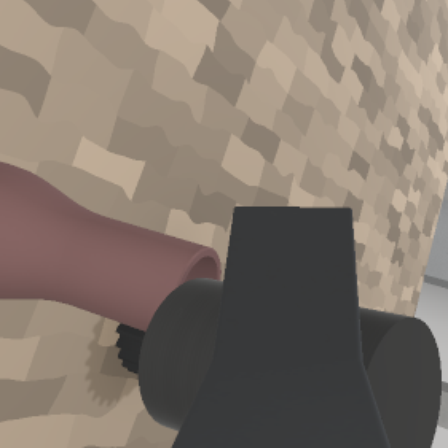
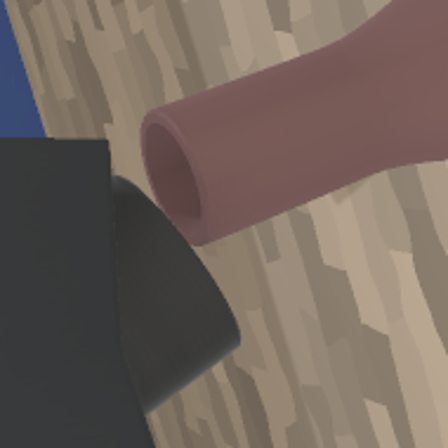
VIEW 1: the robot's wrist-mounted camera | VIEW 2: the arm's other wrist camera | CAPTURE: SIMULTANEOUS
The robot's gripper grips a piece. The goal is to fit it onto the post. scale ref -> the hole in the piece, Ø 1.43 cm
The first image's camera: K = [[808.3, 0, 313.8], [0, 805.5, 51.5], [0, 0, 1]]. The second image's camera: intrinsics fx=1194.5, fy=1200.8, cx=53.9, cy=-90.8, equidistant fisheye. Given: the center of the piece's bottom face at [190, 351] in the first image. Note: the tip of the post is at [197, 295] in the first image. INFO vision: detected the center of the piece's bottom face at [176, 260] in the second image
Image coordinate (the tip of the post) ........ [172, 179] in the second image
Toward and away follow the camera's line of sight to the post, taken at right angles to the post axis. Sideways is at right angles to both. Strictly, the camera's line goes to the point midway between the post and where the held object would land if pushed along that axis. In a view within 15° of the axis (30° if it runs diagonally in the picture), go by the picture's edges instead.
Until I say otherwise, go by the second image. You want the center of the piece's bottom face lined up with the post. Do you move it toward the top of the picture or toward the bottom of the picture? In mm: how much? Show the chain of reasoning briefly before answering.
Leading end at [176, 260], post at [172, 179]
Gap along the axis ≈ 4.3 mm
Pushed straight on, it lands at [219, 243]
Its miss has a component of 76.5 px toward the bottom of the picture
Scale that way ≈ 11.0 px/mm
Offset = 76.5 / 11.0 = 7.0 mm
Answer: up, 7.0 mm
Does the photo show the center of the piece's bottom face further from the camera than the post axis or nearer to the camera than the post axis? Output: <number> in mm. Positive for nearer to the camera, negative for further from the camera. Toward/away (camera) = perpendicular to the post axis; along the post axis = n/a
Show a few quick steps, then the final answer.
The second image: leading end at [176, 260], post at [172, 179]
The first image: leading end at [190, 351], post at [197, 295]
Let g be the gap along the axis, d the offset away from the second image's camera, and s the offset downward in the second image
s ≈ 7.0 mm
In the second image it looks 2.1 mm out along the axis: 0.94 g + 0.35 d - 0.01 s = 2.1
In the first image it looks 6.9 mm across the axis (down is positive): -0.98 d + 0.22 s = 6.9
Solving: g = 4.3 mm, d = -5.5 mm
Answer: 5.5
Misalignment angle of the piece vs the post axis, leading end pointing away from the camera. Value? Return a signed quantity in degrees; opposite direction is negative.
-8
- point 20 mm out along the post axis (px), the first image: [328, 337]
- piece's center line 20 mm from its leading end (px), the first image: [316, 384]
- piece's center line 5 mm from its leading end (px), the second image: [130, 294]
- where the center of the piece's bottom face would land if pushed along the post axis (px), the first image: [163, 341]
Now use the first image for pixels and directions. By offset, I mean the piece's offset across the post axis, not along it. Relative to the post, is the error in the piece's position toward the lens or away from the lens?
Toward the lens
